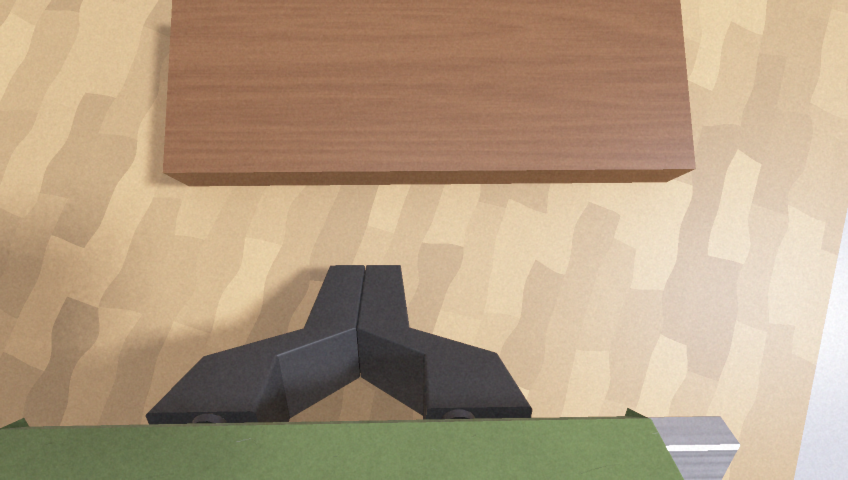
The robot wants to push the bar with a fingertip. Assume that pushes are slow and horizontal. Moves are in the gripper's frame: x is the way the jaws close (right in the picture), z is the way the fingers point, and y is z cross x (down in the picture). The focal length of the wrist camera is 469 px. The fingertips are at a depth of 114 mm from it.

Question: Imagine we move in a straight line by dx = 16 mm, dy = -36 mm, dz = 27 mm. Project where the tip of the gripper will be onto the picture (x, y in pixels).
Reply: (428, 111)

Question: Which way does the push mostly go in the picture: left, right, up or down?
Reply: up

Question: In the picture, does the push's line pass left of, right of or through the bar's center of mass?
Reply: Through it

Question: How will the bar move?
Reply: It slides along with almost no turn.
